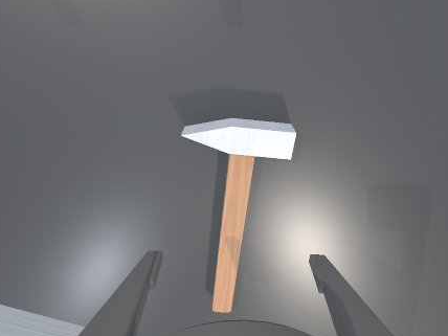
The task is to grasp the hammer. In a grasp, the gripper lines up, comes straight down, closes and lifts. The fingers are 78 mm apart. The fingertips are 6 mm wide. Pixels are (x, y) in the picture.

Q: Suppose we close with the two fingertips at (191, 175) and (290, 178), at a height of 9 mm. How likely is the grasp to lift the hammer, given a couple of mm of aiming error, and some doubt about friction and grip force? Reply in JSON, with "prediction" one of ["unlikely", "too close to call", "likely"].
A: {"prediction": "likely"}
